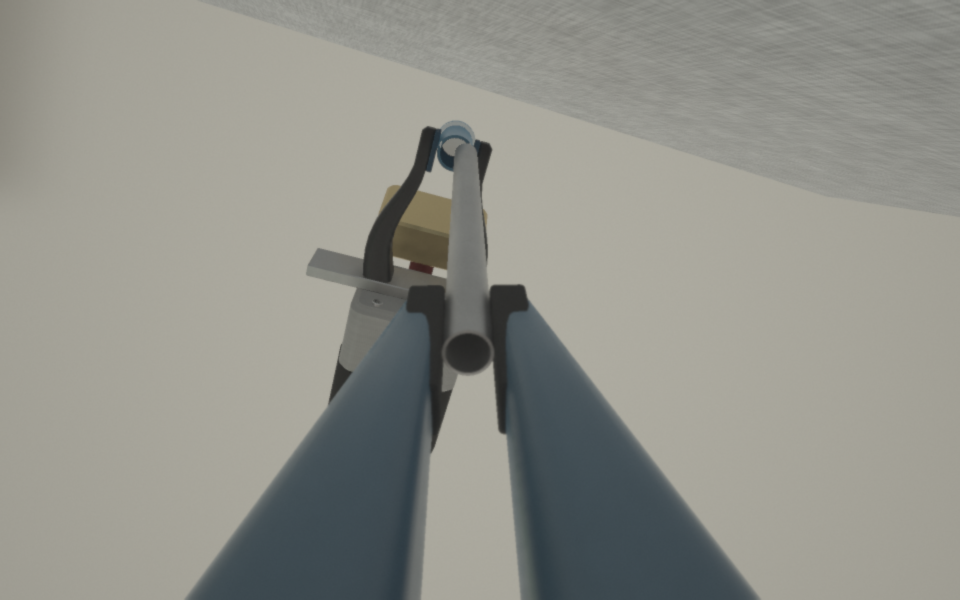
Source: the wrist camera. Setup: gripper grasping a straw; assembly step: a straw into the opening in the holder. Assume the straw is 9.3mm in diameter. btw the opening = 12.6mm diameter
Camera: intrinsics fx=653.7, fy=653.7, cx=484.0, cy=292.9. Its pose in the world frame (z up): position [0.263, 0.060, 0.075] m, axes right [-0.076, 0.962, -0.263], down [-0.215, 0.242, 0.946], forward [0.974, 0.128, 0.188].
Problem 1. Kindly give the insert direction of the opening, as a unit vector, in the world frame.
[0.99, 0.00, -0.16]

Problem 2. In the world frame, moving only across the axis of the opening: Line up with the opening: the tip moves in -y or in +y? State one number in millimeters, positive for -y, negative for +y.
4.2

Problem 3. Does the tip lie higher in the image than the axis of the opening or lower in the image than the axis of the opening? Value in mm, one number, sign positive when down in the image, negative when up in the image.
-0.1

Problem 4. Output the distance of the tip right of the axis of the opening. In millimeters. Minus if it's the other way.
4.4

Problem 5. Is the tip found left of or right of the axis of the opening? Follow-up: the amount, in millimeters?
4.4 mm right

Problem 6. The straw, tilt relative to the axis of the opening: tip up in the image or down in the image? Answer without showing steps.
up

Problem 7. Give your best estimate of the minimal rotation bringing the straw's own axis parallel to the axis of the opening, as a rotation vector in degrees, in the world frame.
[0, -2, 0]

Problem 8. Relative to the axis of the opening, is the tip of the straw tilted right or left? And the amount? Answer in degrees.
0.2° right

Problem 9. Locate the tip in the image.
[465, 154]

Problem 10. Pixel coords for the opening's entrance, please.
[455, 153]

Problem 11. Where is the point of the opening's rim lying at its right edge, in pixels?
[470, 153]

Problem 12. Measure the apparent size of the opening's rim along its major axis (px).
31

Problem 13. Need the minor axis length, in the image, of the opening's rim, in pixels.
30

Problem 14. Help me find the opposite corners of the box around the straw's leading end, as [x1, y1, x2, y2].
[454, 143, 476, 165]

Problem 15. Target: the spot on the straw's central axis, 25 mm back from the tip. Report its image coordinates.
[465, 168]

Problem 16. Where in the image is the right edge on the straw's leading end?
[476, 154]

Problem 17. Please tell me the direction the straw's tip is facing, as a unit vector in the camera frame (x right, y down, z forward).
[-0.03, -0.40, 0.91]

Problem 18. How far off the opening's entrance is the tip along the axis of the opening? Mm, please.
Unclear when looking along the axis: about 0 to 16 mm. A side view would help.

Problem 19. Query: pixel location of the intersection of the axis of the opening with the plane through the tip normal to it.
[455, 154]

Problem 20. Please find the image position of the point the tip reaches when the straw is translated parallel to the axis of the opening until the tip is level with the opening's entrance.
[465, 153]
